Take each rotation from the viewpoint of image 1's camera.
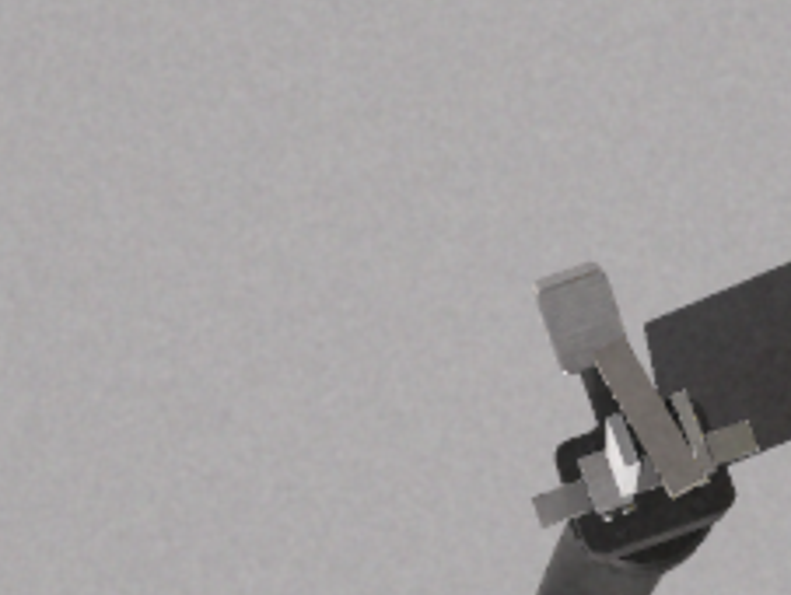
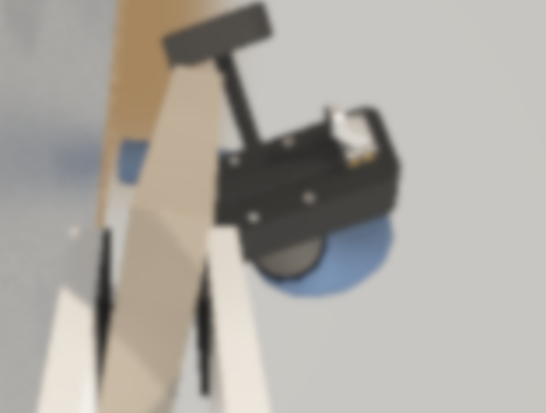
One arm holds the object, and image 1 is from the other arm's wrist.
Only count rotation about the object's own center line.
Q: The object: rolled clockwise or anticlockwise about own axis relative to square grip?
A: Anticlockwise
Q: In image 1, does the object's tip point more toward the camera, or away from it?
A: Toward
